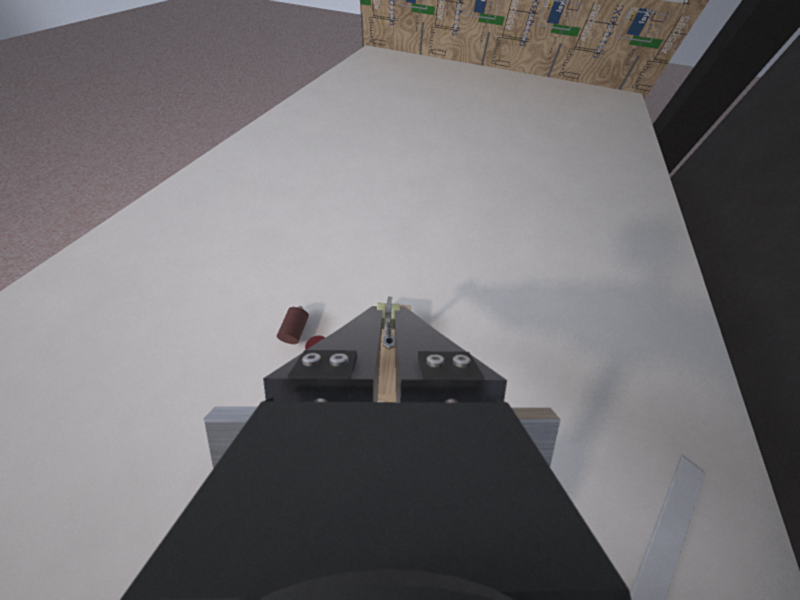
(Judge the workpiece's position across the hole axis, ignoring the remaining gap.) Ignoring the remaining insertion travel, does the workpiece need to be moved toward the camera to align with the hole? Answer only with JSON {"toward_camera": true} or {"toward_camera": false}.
{"toward_camera": false}
